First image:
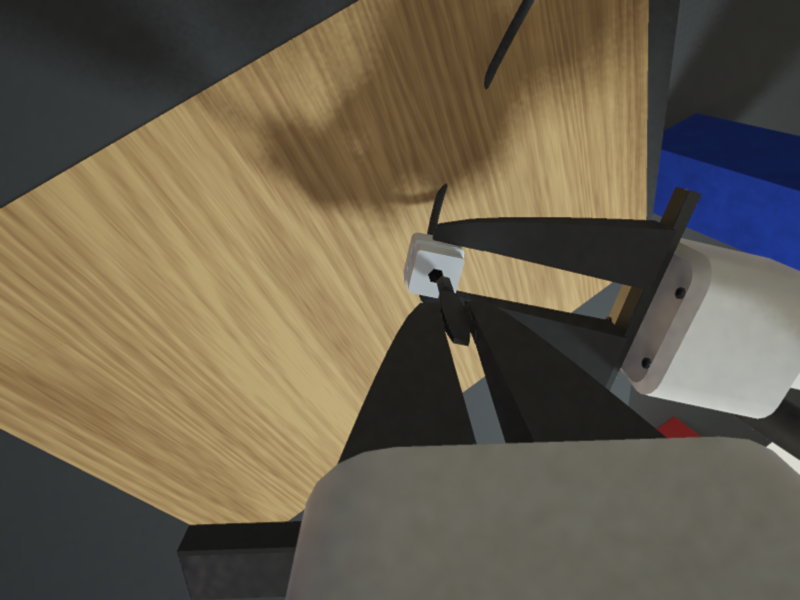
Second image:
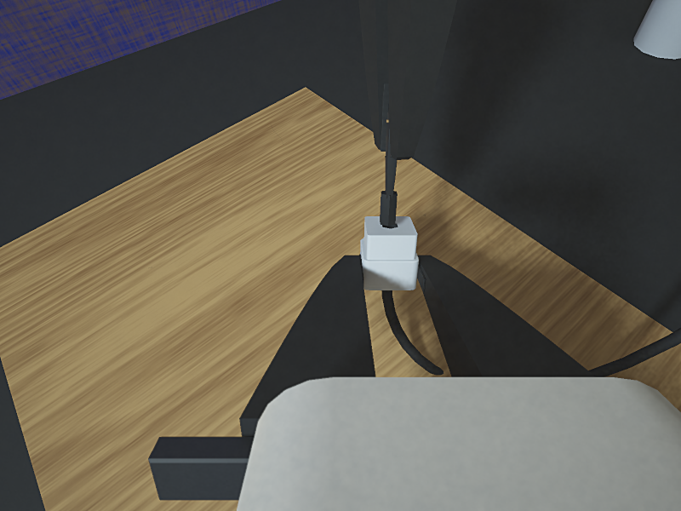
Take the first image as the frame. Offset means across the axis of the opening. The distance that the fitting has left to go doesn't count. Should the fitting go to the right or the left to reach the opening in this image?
The left
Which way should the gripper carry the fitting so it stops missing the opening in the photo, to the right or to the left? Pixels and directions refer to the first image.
It should carry it to the left.
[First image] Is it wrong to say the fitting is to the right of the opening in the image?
No
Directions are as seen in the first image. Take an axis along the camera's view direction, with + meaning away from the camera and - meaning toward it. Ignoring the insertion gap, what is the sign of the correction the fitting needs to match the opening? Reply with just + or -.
-
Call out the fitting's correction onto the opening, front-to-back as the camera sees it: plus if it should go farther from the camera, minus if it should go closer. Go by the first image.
-3 mm
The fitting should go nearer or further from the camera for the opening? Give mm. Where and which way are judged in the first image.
Nearer, 3 mm.
